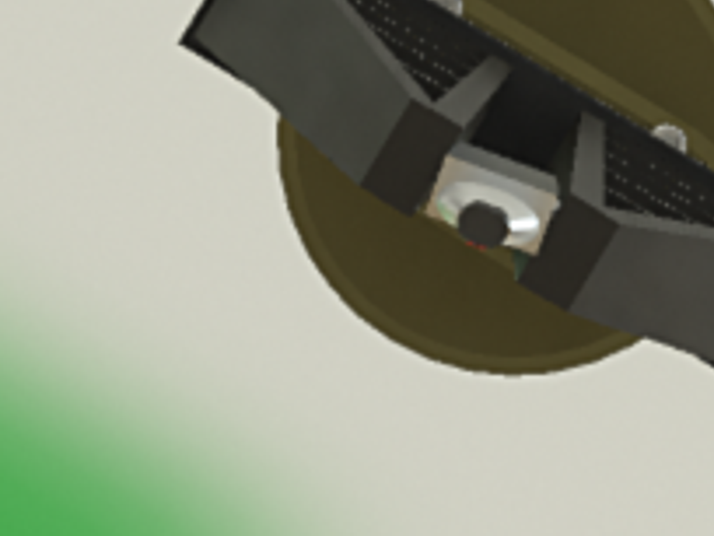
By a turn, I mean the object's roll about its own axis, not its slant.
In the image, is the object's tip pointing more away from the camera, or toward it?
toward
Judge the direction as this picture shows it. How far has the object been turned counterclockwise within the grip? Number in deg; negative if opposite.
+11
